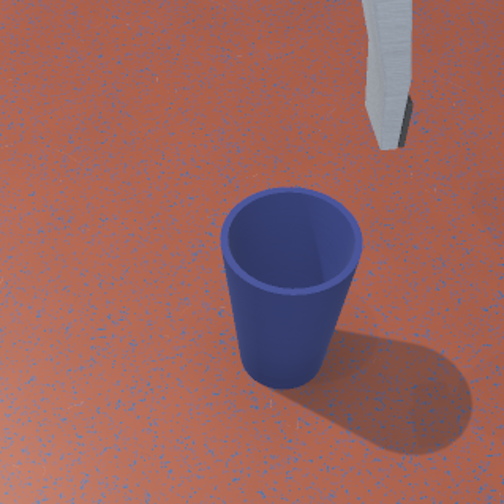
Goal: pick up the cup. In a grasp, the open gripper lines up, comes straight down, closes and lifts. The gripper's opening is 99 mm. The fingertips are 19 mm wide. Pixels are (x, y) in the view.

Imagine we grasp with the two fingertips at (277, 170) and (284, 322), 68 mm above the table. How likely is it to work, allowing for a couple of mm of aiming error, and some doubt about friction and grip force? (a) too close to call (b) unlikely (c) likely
b
